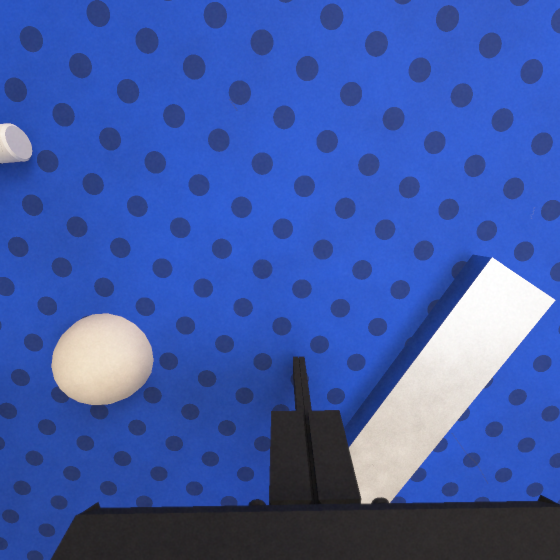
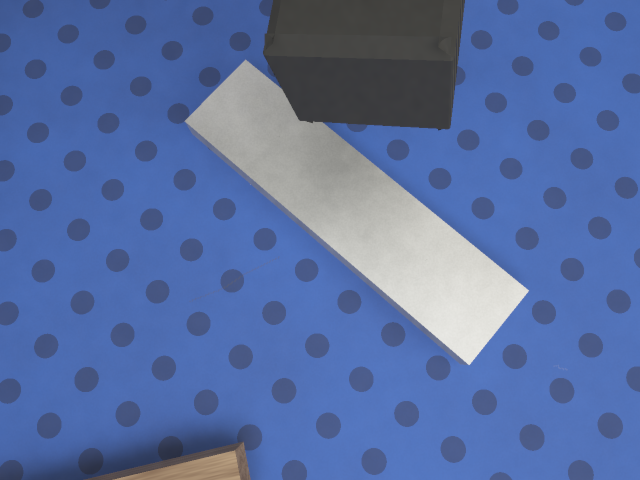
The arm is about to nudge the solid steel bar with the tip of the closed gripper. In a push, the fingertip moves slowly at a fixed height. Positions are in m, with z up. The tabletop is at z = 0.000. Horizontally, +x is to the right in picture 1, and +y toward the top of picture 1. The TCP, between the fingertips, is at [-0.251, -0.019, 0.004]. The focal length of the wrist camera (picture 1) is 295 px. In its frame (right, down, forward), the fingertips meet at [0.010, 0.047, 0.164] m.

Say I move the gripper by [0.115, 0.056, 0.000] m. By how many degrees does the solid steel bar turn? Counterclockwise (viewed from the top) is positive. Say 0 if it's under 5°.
-14
